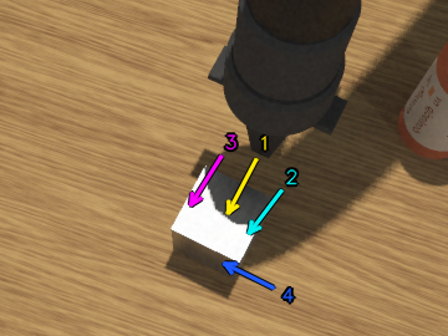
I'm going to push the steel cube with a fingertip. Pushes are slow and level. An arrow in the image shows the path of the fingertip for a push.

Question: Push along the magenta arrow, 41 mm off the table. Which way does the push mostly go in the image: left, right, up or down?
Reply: down

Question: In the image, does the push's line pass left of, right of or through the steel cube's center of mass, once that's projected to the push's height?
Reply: Left of it

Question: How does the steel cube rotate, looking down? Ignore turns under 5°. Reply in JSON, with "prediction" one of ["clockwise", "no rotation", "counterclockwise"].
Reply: {"prediction": "counterclockwise"}
